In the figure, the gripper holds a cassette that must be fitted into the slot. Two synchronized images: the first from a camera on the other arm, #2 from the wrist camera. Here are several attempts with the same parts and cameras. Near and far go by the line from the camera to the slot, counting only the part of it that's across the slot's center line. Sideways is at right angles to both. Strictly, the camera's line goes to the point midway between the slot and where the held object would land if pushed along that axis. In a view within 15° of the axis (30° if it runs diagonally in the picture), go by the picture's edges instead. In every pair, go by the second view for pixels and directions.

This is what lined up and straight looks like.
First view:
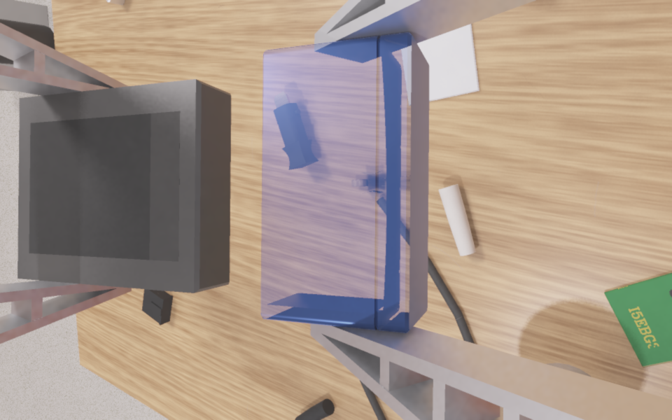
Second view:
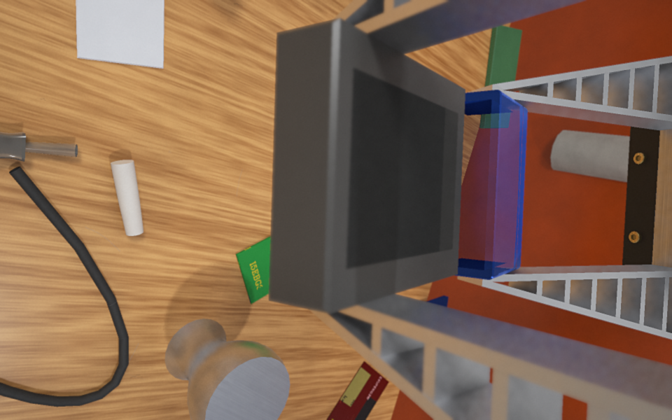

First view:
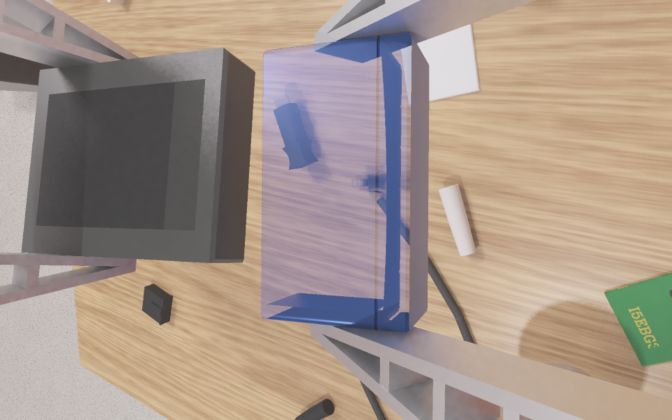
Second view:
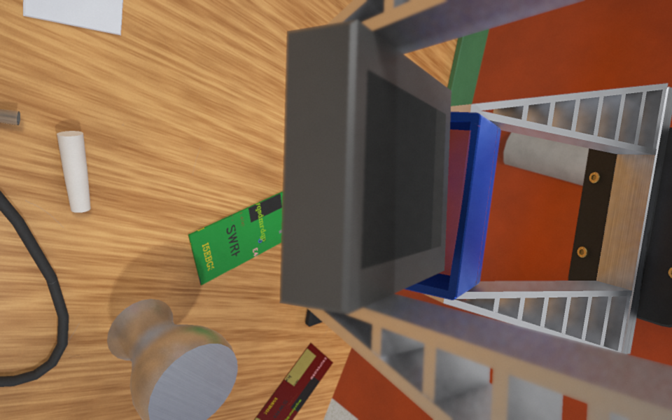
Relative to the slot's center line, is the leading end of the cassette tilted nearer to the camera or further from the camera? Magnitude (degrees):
further, 0.7 deg
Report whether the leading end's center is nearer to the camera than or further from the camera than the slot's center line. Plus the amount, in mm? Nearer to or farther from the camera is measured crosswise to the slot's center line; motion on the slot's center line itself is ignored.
nearer, 0.9 mm
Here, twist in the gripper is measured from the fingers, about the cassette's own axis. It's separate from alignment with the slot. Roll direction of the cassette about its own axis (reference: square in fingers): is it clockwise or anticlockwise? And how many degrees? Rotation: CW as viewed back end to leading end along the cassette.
0.0 deg

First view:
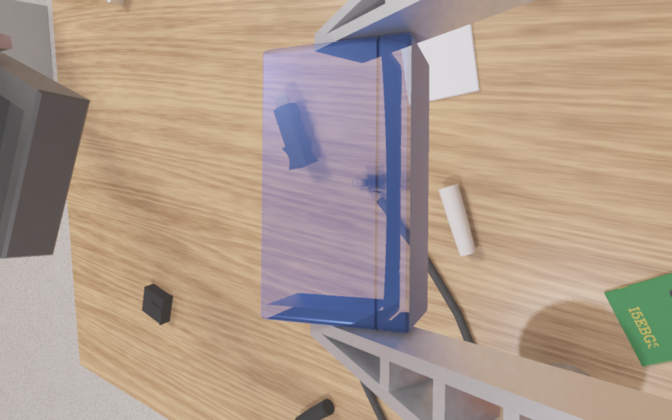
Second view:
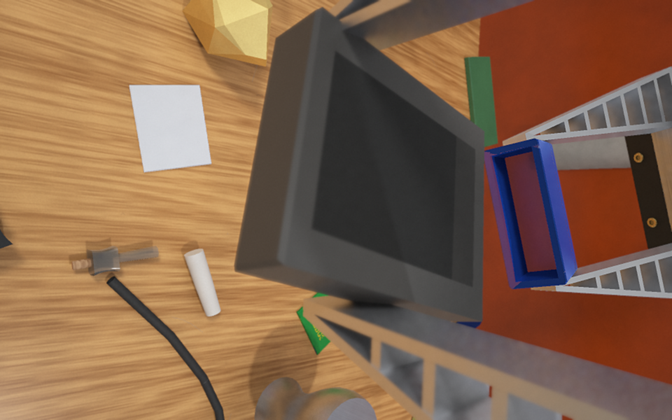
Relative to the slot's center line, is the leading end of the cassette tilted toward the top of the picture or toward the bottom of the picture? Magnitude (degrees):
down, 20.0 deg
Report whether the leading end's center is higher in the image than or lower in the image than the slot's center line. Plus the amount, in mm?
higher, 2.6 mm
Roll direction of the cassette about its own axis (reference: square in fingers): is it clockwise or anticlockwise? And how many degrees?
anticlockwise, 12.4 deg

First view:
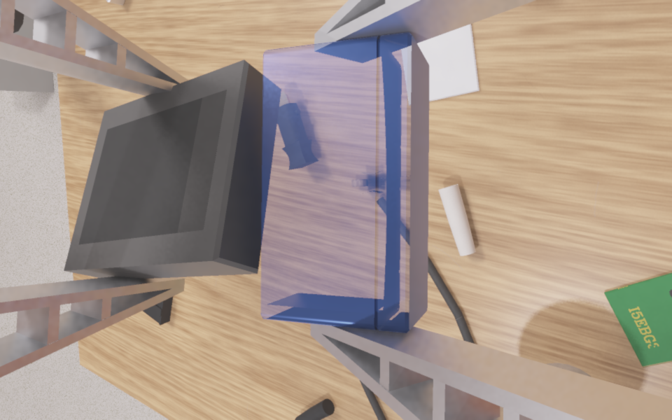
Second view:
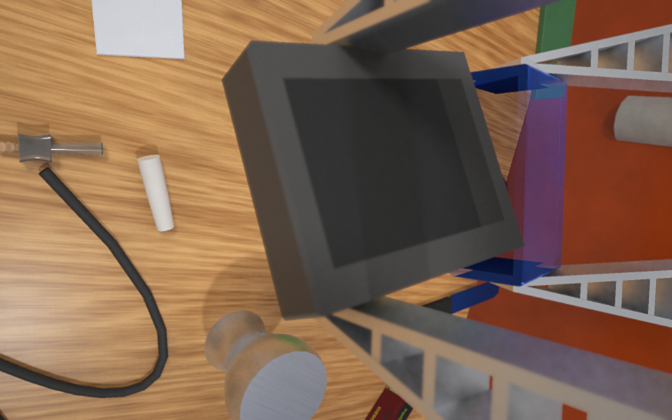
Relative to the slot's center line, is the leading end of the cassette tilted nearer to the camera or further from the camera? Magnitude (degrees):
nearer, 11.6 deg
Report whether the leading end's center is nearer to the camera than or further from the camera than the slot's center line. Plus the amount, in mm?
0.0 mm
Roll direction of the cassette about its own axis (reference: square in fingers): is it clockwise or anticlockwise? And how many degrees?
anticlockwise, 16.1 deg

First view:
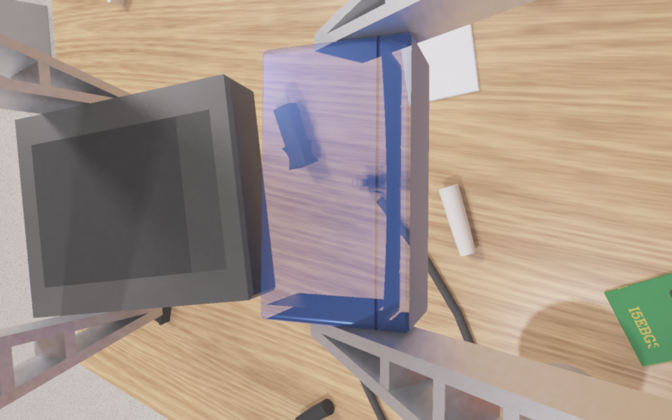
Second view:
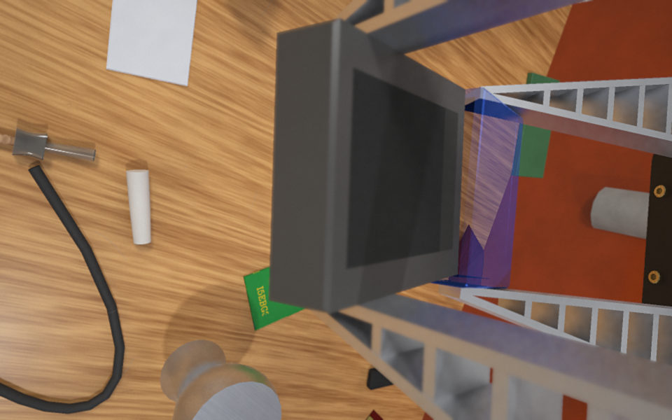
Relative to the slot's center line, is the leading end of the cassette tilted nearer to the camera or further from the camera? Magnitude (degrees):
further, 7.6 deg
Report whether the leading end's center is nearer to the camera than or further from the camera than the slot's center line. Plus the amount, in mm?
nearer, 2.3 mm
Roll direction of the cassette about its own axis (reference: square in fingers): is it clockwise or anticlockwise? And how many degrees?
0.0 deg

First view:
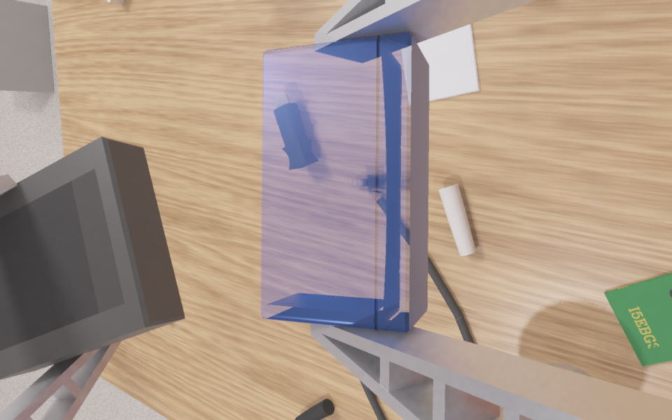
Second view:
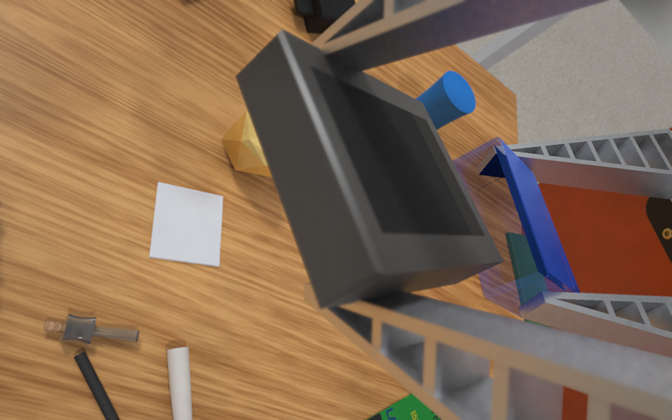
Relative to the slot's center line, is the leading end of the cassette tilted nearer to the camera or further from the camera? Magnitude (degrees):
further, 18.2 deg
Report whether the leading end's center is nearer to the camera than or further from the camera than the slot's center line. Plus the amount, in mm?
nearer, 8.8 mm
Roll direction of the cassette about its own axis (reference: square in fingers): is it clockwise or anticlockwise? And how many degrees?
anticlockwise, 31.0 deg
